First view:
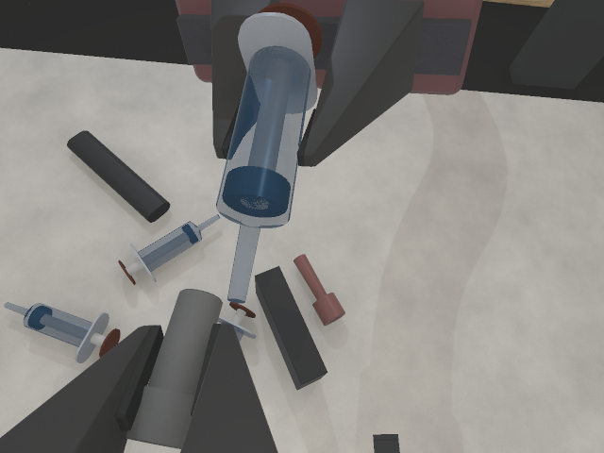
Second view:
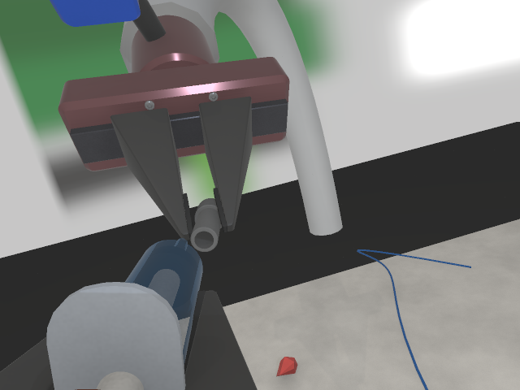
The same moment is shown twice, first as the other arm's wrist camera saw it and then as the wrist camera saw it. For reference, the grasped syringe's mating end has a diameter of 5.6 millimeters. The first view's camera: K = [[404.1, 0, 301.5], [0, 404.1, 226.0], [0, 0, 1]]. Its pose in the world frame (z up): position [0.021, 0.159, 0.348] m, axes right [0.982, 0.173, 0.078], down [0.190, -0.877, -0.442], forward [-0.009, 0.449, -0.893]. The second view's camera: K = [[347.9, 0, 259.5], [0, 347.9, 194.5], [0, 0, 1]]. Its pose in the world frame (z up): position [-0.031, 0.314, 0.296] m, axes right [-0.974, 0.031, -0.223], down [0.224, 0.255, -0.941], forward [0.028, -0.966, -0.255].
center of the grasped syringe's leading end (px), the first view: (236, 301)
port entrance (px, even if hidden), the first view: (201, 296)
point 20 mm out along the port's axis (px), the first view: (222, 228)
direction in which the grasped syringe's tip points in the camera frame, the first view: [-0.12, 0.90, -0.41]
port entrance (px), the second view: (204, 240)
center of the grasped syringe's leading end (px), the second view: (182, 243)
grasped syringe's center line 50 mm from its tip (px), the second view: (154, 309)
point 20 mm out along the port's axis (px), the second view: (197, 265)
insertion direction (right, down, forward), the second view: [-0.04, -0.30, 0.95]
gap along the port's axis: 0.4 mm
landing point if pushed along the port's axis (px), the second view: (182, 243)
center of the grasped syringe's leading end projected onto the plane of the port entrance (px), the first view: (235, 302)
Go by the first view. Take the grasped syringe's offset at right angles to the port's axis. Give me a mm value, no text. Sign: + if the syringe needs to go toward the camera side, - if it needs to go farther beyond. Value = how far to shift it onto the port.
-2.4
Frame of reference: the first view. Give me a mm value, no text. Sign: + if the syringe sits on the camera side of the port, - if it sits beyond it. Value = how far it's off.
2.4
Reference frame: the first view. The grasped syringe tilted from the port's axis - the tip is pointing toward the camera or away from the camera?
away
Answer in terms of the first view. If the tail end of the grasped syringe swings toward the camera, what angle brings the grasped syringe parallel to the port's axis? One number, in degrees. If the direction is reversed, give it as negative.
-5
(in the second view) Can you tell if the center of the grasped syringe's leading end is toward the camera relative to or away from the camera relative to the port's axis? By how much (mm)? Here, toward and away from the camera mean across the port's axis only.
away, 4.0 mm
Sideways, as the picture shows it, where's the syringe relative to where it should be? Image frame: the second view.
Too far left
